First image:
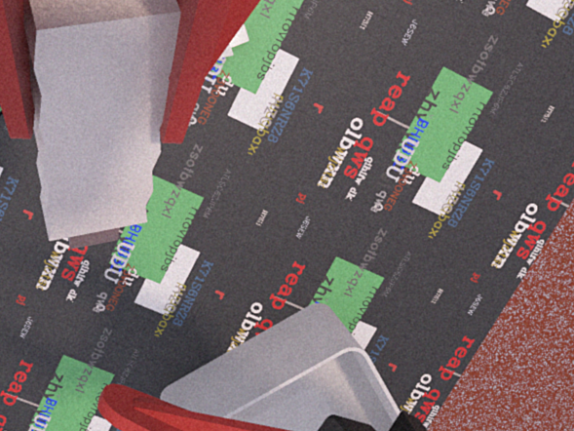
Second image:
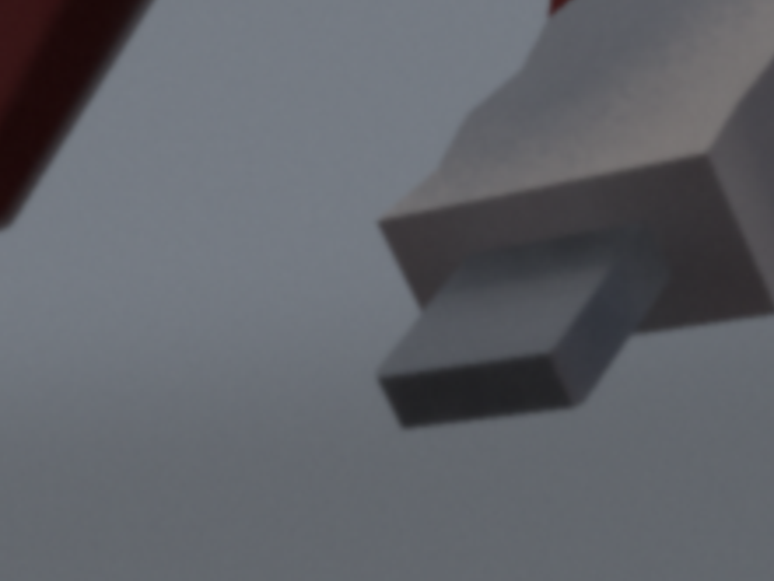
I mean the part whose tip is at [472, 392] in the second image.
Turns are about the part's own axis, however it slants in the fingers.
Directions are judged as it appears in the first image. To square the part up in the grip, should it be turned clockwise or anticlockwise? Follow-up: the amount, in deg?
Clockwise, 14°
